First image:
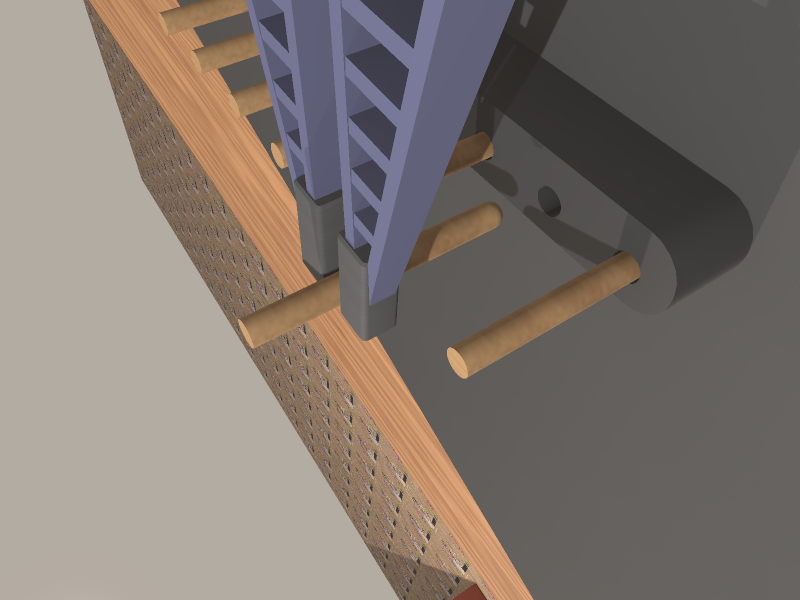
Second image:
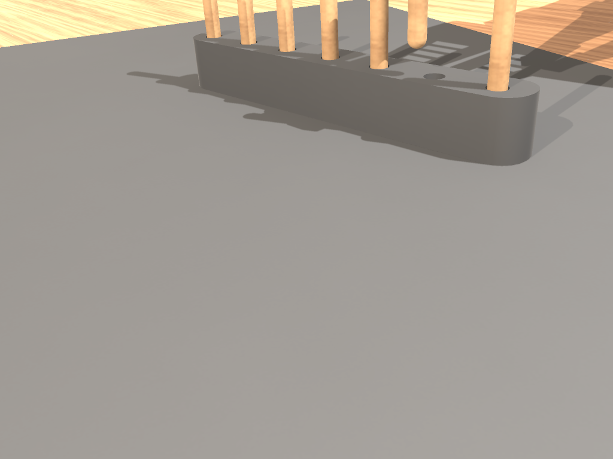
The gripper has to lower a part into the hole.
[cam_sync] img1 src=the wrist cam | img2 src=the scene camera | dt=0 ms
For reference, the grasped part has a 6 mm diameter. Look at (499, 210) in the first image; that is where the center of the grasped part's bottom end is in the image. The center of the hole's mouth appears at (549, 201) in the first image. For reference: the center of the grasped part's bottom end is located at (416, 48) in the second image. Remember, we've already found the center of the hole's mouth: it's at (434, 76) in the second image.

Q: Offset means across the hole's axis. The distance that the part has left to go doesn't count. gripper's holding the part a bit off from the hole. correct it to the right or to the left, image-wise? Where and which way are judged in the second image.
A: to the right

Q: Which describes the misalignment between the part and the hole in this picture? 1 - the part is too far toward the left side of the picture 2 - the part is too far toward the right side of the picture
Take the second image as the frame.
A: 1

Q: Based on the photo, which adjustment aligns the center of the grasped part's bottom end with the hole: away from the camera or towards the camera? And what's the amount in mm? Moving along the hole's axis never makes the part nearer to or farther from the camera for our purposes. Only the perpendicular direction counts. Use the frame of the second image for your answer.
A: 1.1 mm towards

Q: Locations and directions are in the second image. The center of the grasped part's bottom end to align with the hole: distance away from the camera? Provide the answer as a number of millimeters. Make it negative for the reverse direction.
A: -1.1
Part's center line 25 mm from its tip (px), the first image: (400, 258)
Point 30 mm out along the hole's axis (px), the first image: (432, 259)
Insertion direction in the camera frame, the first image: [0.83, -0.42, 0.36]
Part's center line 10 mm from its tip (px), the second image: (417, 15)
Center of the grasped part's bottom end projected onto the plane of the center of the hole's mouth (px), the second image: (415, 75)
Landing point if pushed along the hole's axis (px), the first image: (530, 195)
